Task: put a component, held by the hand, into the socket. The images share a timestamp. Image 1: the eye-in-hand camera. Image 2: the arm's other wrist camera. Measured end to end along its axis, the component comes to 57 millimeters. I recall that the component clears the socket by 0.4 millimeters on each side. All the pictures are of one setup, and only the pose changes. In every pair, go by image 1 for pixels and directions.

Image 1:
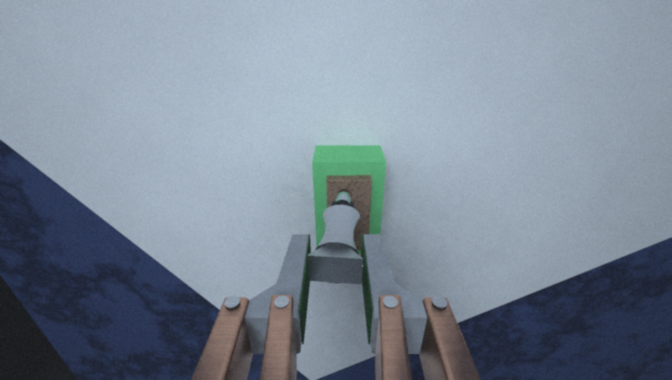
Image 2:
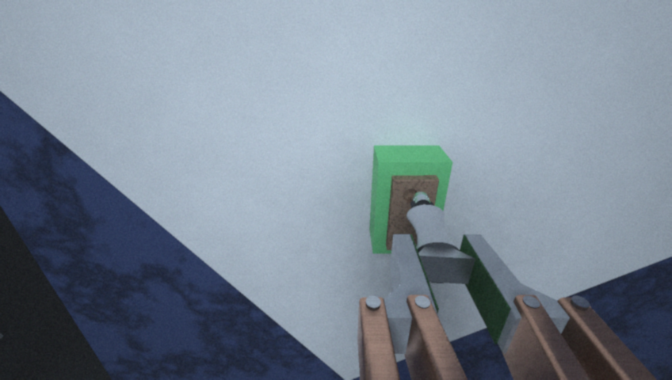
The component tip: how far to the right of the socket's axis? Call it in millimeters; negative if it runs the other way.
-0.7

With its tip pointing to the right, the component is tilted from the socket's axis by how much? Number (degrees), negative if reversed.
4

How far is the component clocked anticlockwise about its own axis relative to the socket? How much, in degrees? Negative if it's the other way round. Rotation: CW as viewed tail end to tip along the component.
-1

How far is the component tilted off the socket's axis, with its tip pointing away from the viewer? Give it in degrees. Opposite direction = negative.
0
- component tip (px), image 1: (343, 198)
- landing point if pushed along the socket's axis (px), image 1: (343, 178)

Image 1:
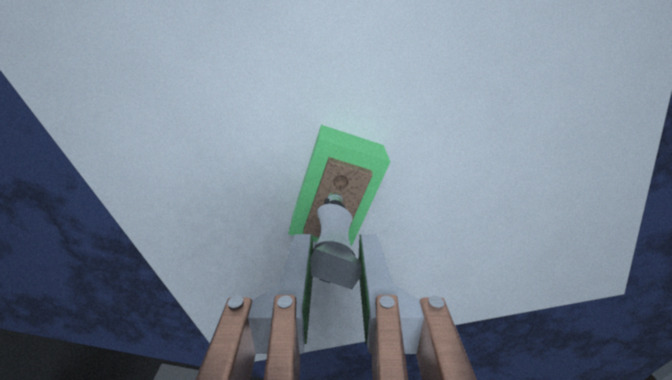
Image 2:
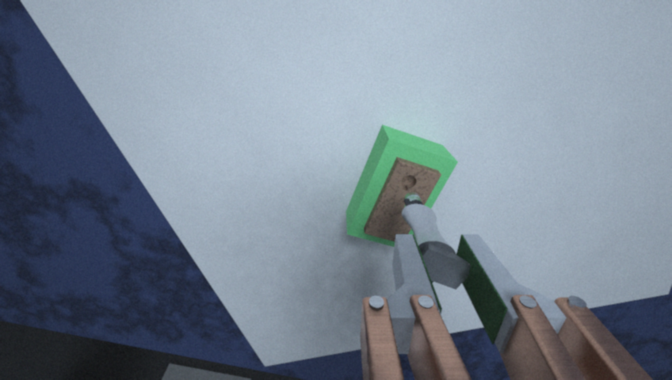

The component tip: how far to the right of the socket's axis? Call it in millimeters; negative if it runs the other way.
-3.6

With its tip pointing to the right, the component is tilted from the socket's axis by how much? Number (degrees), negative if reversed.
0

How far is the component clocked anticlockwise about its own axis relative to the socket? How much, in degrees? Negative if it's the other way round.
-6

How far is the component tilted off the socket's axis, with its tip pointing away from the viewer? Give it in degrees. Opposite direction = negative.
0
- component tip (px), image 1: (334, 198)
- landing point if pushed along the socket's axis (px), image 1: (335, 180)

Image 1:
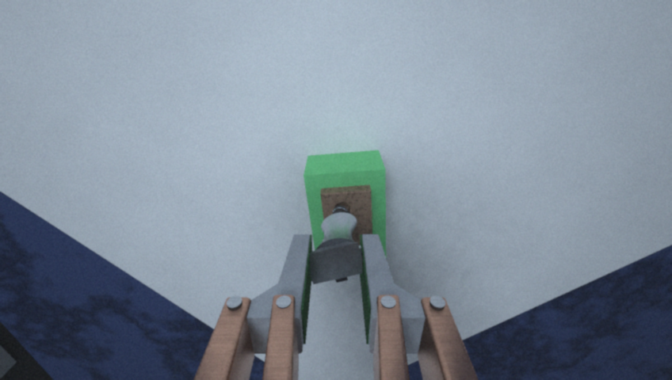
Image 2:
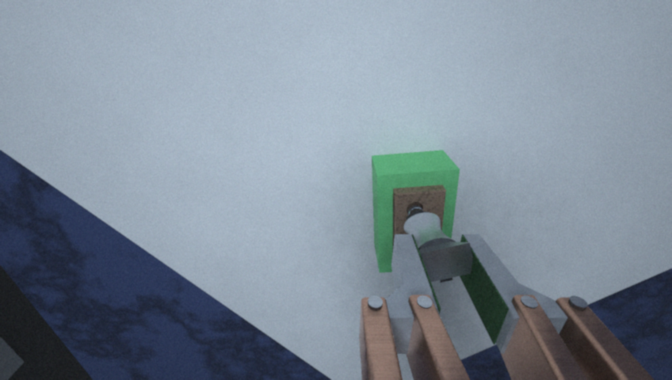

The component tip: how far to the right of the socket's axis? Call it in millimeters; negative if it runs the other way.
-1.3

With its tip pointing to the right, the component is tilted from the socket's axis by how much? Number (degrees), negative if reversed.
3

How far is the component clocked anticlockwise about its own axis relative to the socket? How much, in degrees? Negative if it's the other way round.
12

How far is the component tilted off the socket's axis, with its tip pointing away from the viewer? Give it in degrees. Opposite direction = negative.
12
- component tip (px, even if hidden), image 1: (340, 212)
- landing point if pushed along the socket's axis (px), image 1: (340, 207)

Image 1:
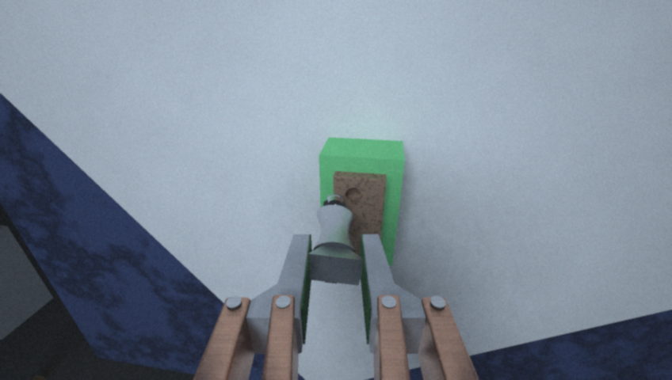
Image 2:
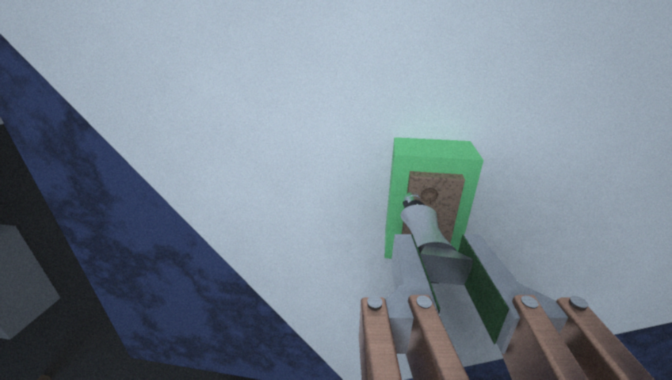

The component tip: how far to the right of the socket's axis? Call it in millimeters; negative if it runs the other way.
-9.9

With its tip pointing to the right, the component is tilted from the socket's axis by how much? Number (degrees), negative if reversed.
-9

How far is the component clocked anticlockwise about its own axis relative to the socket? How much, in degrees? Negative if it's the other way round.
-9

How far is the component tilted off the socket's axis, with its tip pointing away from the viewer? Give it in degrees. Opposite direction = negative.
2
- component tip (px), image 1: (334, 198)
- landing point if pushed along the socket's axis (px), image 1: (335, 195)

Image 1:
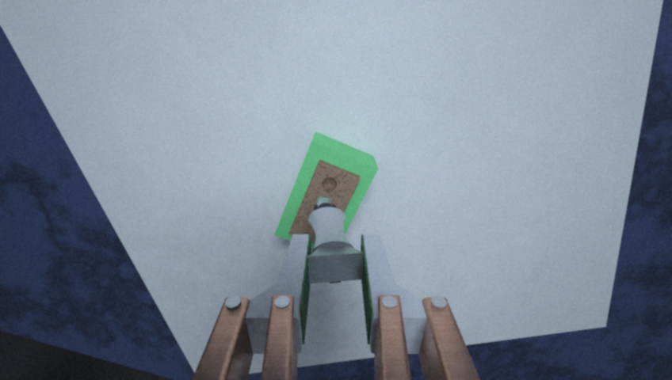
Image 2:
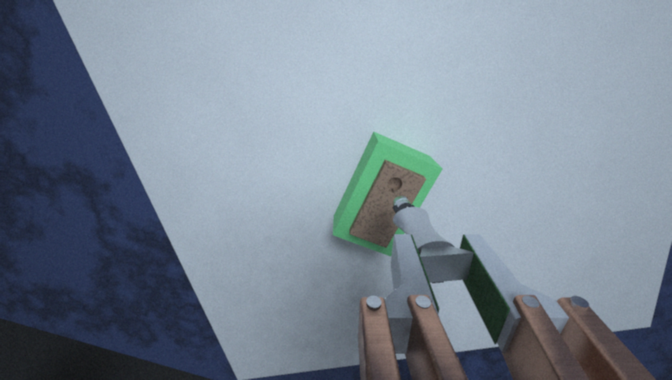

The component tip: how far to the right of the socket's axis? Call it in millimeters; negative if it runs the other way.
-2.0

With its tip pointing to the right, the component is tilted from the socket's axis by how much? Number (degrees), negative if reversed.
-8

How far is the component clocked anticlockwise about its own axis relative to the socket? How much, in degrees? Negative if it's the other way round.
23

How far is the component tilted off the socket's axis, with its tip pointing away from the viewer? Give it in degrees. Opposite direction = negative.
-2
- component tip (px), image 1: (324, 202)
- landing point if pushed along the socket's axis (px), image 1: (326, 183)

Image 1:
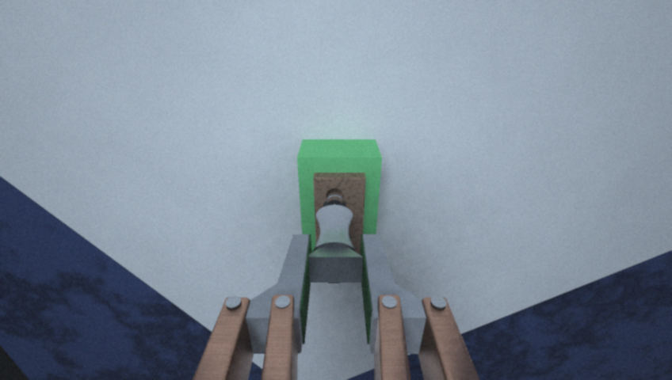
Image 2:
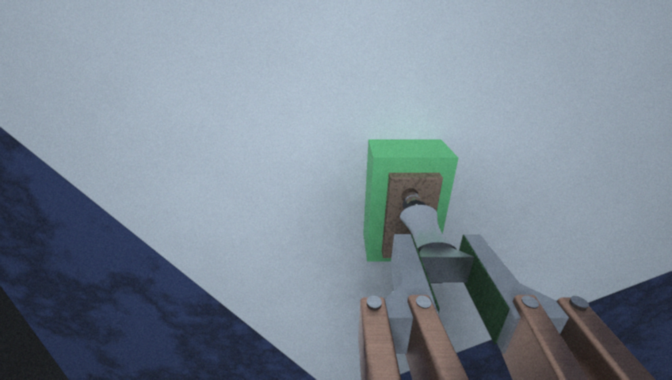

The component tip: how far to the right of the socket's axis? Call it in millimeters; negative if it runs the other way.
0.0

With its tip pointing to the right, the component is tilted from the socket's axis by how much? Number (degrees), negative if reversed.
0

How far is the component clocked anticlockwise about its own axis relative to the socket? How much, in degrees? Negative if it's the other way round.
0

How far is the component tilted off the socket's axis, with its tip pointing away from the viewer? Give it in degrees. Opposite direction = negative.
0
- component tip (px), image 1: (334, 198)
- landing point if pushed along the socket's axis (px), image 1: (334, 195)
